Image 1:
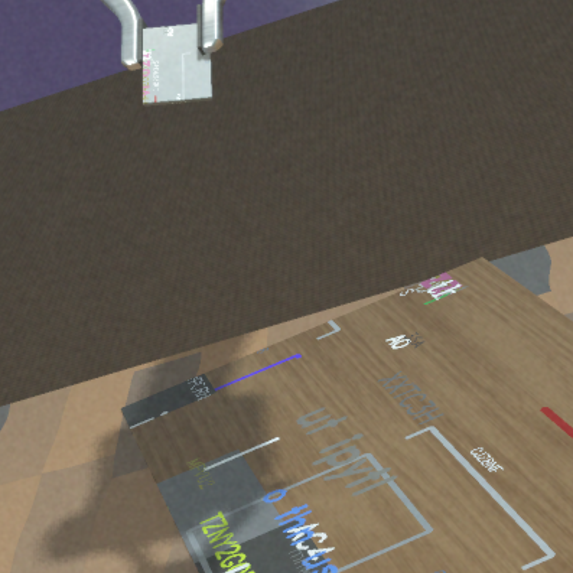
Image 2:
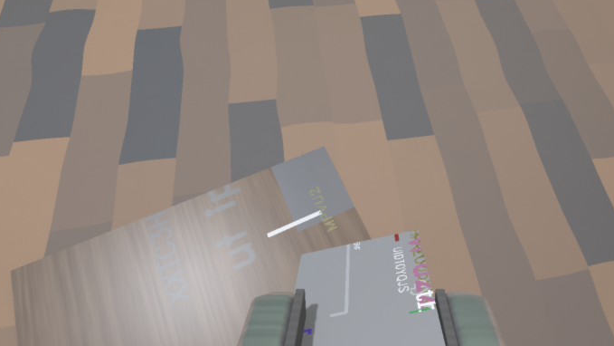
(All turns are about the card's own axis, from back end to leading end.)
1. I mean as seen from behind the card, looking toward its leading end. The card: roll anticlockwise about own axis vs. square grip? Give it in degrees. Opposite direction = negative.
13
